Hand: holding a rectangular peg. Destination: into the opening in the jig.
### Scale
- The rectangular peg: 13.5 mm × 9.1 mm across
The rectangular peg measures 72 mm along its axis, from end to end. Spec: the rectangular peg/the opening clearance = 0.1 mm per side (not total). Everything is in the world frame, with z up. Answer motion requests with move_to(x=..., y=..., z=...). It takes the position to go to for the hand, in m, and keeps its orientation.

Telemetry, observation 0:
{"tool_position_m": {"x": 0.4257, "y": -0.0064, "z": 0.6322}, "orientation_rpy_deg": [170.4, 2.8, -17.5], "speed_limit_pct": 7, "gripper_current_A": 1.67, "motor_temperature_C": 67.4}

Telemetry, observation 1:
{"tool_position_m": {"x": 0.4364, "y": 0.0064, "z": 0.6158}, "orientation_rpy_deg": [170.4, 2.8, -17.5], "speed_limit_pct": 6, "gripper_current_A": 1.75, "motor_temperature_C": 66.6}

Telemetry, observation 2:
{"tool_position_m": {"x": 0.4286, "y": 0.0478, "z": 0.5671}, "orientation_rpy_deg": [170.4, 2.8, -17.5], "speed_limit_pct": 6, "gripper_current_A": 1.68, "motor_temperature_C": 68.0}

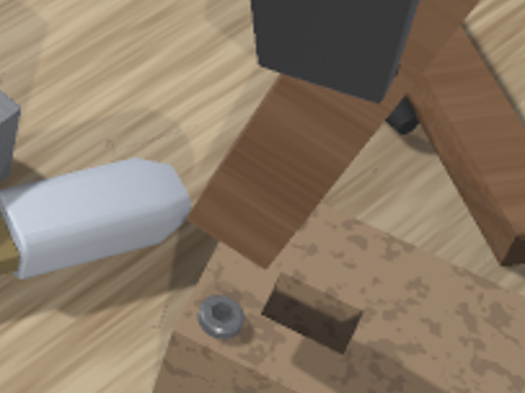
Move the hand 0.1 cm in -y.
move_to(x=0.4286, y=0.0468, z=0.5671)
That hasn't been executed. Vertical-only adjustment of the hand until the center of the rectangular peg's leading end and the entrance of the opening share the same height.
move_to(x=0.4286, y=0.0478, z=0.5516)
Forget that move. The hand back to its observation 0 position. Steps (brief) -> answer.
Now at {"x": 0.4286, "y": 0.0478, "z": 0.5671}
Move by {"x": -0.0029, "y": -0.0542, "z": 0.0651}
x: 0.4286 - 0.0029 = 0.4257
y: 0.0478 - 0.0542 = -0.0064
z: 0.5671 + 0.0651 = 0.6322
So: move_to(x=0.4257, y=-0.0064, z=0.6322)
